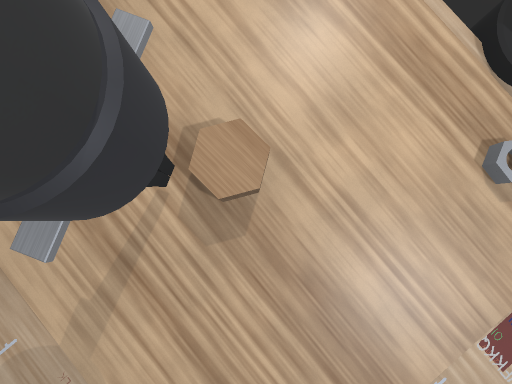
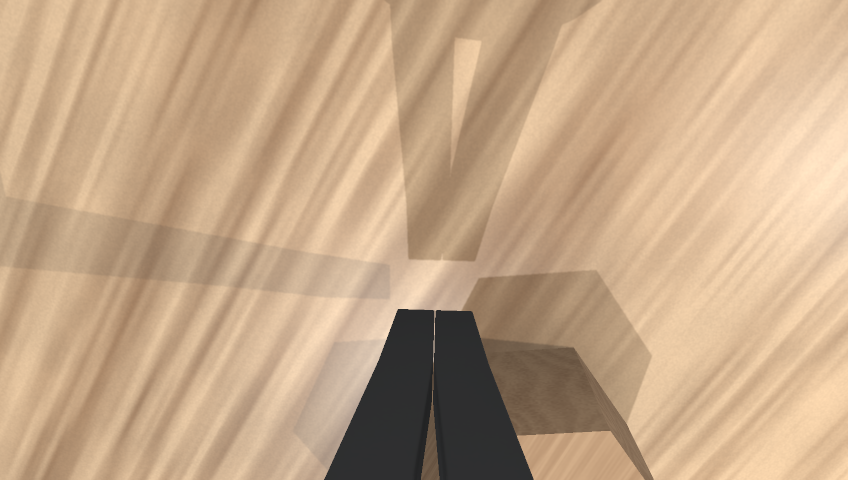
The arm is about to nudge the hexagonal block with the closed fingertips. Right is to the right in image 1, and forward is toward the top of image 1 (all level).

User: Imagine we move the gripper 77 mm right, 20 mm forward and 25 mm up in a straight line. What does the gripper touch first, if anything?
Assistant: The hexagonal block
